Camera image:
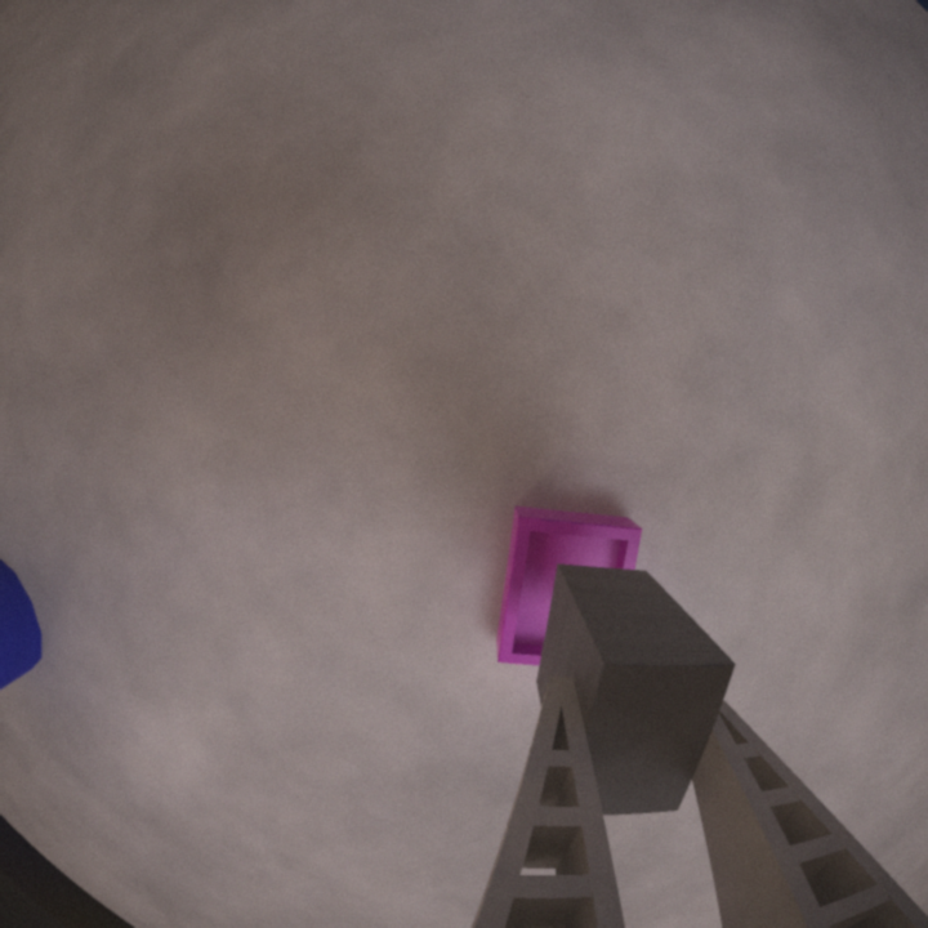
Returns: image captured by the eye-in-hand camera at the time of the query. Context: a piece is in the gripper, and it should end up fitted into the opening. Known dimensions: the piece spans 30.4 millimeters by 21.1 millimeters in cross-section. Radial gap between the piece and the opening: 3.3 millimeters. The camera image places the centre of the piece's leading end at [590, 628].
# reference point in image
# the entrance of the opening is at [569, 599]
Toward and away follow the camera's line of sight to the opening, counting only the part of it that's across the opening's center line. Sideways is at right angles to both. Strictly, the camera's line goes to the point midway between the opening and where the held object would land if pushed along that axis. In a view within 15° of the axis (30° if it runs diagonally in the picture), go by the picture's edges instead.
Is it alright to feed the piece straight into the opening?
Yes. It's lined up and straight, so slide it straight in.
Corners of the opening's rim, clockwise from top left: [530, 531], [628, 540], [603, 659], [511, 653]
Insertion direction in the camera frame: [0.04, -0.11, 0.99]
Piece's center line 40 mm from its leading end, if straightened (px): [638, 730]
